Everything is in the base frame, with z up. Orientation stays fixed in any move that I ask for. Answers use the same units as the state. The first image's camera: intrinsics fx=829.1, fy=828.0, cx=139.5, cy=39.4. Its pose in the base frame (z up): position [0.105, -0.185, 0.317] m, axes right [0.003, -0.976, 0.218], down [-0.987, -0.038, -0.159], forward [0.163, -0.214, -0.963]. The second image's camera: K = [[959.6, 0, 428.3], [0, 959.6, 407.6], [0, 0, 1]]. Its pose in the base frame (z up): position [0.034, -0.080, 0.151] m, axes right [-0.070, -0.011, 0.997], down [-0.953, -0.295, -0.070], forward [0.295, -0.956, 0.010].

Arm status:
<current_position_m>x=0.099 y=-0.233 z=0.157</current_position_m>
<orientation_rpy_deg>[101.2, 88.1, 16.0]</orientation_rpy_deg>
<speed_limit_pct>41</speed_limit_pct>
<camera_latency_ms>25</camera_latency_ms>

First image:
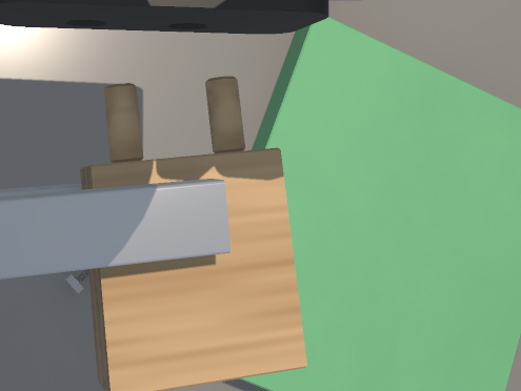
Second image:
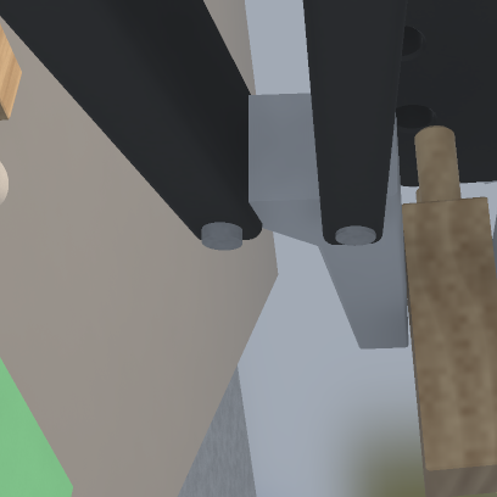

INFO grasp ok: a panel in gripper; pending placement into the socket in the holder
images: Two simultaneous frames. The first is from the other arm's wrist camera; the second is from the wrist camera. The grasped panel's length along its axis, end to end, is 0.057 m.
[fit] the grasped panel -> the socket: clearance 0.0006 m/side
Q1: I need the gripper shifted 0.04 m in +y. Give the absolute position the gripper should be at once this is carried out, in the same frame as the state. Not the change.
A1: x=0.099 y=-0.193 z=0.157
